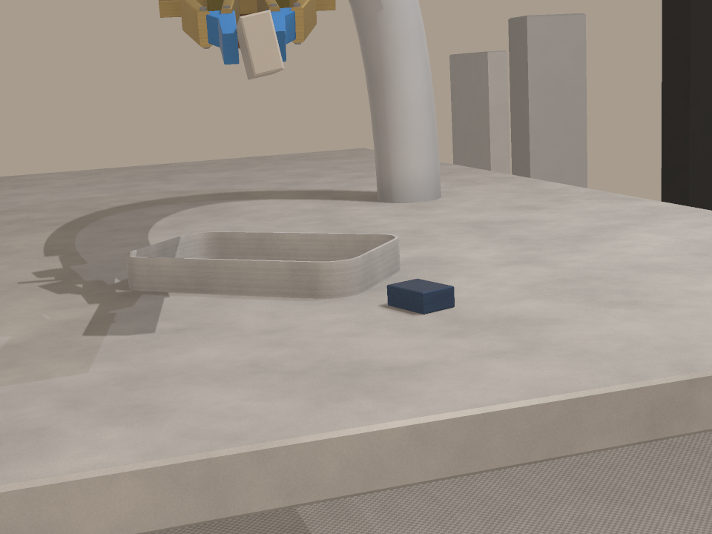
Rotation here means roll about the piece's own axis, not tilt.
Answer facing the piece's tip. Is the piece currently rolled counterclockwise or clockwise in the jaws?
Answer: counterclockwise

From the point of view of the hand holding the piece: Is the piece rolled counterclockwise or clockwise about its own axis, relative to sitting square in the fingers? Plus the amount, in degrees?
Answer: 10° clockwise

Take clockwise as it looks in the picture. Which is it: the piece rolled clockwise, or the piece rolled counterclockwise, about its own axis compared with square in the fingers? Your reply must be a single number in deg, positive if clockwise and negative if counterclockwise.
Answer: -10

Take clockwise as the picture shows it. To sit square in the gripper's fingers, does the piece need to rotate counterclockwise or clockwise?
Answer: clockwise
